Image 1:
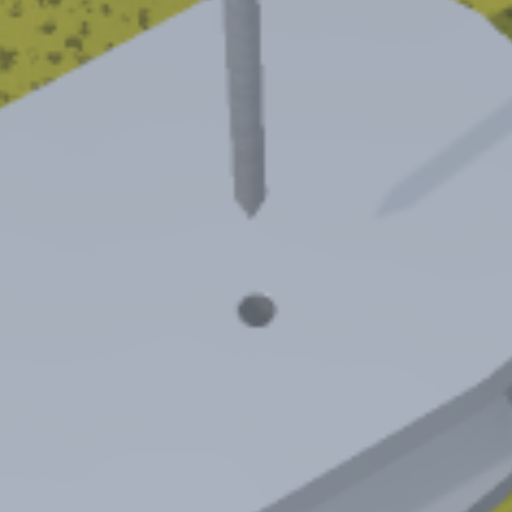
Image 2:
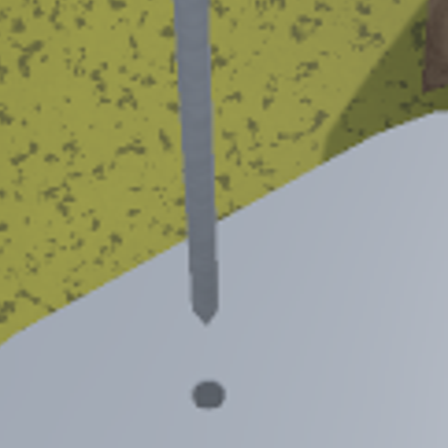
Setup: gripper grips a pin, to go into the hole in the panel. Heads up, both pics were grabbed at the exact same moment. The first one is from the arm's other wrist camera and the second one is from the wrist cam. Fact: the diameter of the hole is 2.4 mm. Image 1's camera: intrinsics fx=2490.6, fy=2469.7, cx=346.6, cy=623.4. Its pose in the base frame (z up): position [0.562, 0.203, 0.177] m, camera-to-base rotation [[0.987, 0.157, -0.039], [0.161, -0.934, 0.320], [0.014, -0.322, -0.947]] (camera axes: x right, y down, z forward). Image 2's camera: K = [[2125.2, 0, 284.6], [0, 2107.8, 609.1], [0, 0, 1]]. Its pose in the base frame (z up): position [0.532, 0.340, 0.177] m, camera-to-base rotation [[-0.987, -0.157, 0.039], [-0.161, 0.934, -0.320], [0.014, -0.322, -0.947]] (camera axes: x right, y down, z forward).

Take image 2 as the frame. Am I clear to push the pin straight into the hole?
Yes. It's lined up and straight, so guide it straight in.
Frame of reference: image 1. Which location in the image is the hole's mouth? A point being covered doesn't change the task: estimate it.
(257, 309)
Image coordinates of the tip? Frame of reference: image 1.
(251, 216)
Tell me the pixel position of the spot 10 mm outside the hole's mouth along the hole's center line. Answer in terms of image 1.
(253, 237)
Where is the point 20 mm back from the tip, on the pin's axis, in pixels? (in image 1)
(242, 37)
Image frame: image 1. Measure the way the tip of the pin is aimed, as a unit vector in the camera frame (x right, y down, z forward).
[-0.01, 0.32, 0.95]
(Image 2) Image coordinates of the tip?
(206, 323)
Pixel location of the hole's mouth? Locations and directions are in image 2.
(208, 394)
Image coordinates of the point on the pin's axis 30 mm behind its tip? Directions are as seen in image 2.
(195, 88)
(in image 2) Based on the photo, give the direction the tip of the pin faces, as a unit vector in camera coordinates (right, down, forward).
[-0.01, 0.32, 0.95]
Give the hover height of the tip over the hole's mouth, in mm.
12.4 mm
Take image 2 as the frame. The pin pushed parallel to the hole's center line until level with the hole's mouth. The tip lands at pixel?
(209, 396)
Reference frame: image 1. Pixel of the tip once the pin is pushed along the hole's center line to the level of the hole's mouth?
(255, 306)
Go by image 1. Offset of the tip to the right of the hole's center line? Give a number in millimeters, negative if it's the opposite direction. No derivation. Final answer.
-0.1
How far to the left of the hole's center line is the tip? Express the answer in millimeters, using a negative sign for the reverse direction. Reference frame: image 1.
0.1
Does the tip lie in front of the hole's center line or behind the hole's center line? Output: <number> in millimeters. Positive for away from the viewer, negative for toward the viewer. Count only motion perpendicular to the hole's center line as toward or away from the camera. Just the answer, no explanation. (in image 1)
0.2
